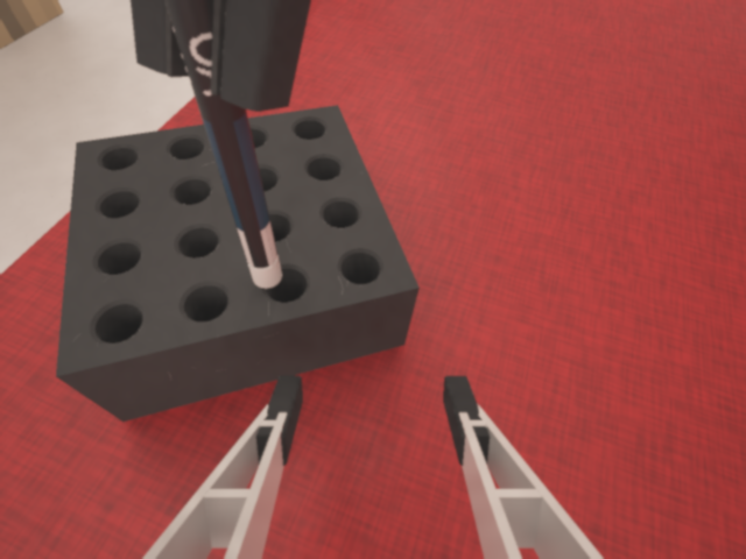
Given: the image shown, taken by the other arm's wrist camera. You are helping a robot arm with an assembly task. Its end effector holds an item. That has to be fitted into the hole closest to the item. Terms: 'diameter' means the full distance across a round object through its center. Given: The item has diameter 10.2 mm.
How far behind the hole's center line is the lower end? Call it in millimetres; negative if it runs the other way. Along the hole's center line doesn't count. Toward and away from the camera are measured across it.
2.1
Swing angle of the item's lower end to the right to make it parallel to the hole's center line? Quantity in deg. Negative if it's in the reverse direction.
0
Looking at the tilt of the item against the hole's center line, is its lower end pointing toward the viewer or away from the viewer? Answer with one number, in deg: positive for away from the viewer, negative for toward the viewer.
0
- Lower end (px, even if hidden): (267, 277)
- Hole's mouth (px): (285, 283)
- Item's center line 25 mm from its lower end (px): (255, 232)
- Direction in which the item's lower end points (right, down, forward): [-0.05, 0.56, 0.83]
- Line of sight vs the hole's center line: 34°
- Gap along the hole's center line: 2.9 mm
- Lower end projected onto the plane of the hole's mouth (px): (269, 282)
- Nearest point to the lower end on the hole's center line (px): (284, 278)
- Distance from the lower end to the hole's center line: 6.1 mm
